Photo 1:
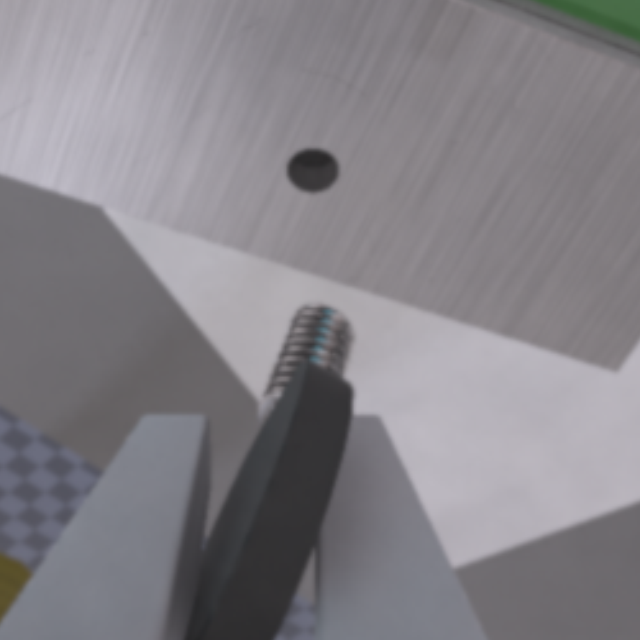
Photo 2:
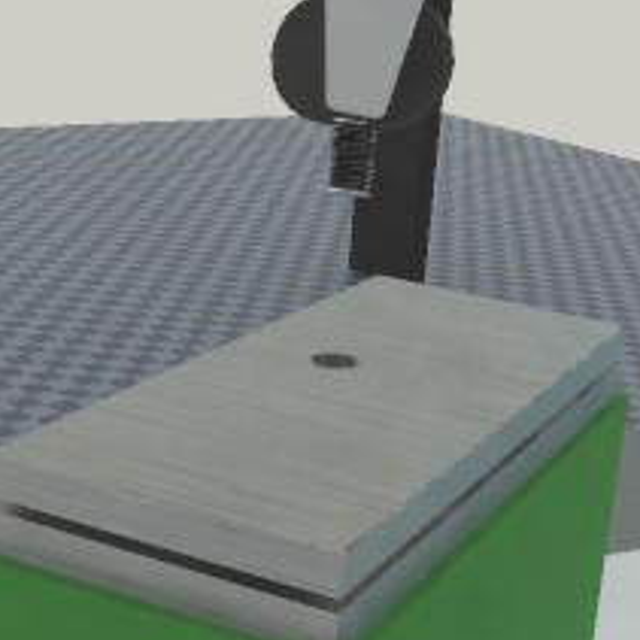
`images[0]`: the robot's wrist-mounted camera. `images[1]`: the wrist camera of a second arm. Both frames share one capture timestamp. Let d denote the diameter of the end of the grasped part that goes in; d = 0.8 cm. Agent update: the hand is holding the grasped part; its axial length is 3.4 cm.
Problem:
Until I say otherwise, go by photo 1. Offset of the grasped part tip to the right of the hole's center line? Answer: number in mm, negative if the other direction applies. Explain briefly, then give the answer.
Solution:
Tip at x=323, y=327, hole at x=313, y=170
Gap along the axis ≈ 30.3 mm
Pushed straight in, it lands at x=322, y=170
Its miss has a component of 9.6 px to the right
Scale that way ≈ 6.15 px/mm
Offset = 9.6 / 6.15 = 1.6 mm
Answer: 1.6
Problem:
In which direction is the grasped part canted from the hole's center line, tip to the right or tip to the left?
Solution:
Right
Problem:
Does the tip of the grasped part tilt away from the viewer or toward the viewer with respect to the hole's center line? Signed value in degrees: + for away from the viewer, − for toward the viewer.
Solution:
0
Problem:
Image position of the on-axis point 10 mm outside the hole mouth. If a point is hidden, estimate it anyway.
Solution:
x=312, y=212
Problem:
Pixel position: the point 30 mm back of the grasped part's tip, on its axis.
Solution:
x=222, y=627
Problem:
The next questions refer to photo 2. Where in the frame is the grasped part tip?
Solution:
x=348, y=194
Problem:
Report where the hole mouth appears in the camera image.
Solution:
x=335, y=361
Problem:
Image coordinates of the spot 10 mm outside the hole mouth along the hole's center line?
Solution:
x=339, y=306
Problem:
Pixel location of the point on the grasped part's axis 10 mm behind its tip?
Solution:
x=354, y=136
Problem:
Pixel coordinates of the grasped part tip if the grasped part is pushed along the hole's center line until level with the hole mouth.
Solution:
x=334, y=363
